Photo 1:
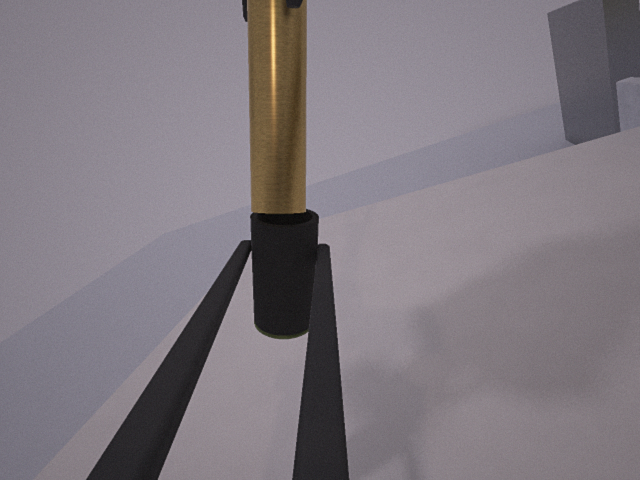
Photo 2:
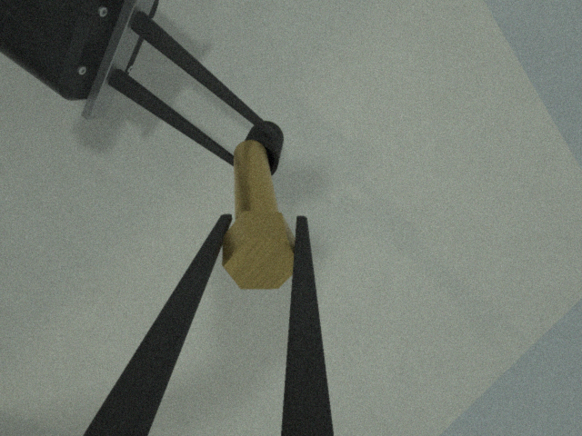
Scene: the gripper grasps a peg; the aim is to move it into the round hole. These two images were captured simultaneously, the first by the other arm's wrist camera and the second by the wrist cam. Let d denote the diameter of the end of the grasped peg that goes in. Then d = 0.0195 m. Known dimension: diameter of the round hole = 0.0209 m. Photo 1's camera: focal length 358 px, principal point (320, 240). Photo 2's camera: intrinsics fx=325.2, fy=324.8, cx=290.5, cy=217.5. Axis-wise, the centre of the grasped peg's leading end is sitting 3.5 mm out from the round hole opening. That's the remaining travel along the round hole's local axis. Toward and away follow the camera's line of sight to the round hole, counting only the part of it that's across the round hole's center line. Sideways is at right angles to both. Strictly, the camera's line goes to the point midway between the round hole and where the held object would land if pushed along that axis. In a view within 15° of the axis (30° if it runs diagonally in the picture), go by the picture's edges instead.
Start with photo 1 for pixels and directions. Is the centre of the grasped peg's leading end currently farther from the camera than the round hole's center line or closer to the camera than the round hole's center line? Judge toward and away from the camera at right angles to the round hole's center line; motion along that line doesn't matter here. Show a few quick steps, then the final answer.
Photo 1: tip at (278, 211), round hole at (284, 215)
Photo 2: tip at (250, 155), round hole at (257, 160)
Let g be the gap along the axis, d the offset away from photo 1's camera, and s the offset to the right in photo 1
s ≈ -2.2 mm
In photo 1 it looks 1.6 mm out along the axis: 0.95 g + 0.31 d = 1.6
In photo 2 it looks -5.1 mm across the axis (right is positive): 1.0 d - 0.09 s = -5.1
Solving: g = 3.4 mm, d = -5.3 mm
Answer: closer

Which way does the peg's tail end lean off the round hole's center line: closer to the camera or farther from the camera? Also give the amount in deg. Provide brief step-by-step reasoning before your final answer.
If it were straight, the peg would be seen about 73° from end-on
It's seen about 86° from end-on
Its tail end leans 86 - 73 = 13° farther from the camera, so its tip points closer to the camera
Answer: 13° farther

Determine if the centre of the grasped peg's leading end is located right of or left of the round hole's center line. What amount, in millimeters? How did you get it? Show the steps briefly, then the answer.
Tip at (278, 211), round hole at (284, 215)
Gap along the axis ≈ 3.5 mm
Pushed straight in, it lands at (278, 220)
Its miss has a component of 6.1 px left
Scale that way ≈ 2.74 px/mm
Offset = 6.1 / 2.74 = 2.2 mm
Answer: 2.2 mm left
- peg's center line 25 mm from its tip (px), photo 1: (278, 138)
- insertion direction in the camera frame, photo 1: [-0.04, 0.93, 0.37]
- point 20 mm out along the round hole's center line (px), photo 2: (252, 173)
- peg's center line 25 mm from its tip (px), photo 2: (252, 176)
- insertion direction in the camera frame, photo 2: [0.05, -0.51, 0.86]
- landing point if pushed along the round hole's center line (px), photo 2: (251, 153)
